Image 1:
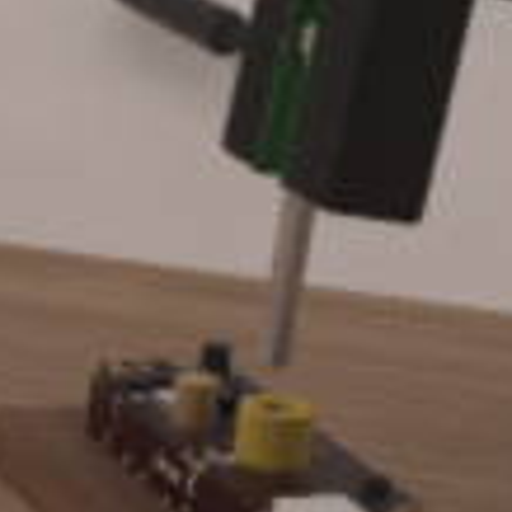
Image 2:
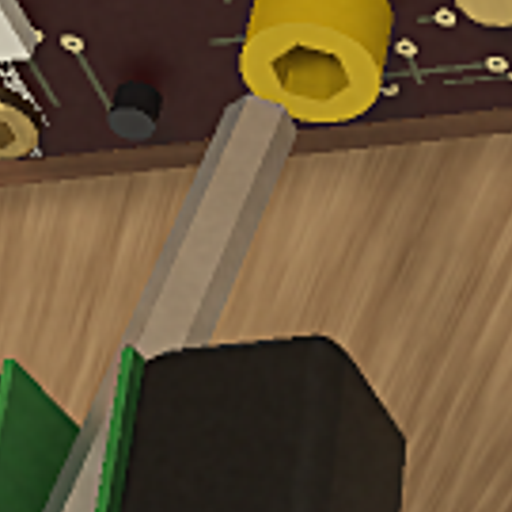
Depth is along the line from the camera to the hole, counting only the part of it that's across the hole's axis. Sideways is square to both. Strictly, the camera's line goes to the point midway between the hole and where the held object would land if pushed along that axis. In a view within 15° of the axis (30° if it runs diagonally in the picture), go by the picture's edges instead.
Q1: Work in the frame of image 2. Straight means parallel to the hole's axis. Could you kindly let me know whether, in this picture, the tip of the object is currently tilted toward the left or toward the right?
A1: The tip is tilted toward the right.
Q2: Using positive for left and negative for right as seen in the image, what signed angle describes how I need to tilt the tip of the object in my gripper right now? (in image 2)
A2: 7.5°
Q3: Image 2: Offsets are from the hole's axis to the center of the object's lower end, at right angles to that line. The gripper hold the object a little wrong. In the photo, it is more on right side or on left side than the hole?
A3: Left side
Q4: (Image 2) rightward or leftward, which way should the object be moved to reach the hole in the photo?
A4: rightward
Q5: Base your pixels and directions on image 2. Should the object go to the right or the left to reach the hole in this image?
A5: The right
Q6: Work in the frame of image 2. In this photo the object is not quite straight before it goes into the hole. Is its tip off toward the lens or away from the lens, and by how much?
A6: Toward the lens, 4.2°
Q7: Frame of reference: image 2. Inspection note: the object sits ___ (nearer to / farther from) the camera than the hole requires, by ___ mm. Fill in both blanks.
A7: Nearer to, 1.1 mm
